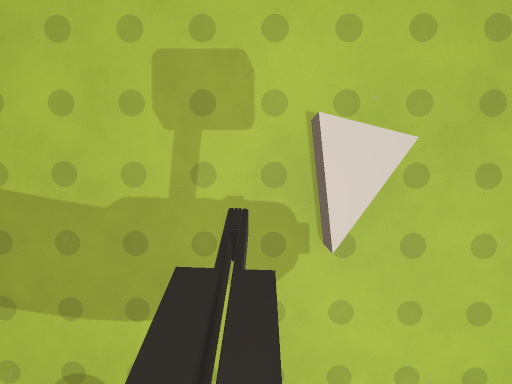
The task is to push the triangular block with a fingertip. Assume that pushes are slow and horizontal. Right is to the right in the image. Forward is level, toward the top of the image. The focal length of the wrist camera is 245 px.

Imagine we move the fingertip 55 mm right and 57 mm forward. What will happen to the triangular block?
It slides, and turns clockwise by about 30° (seen from above).
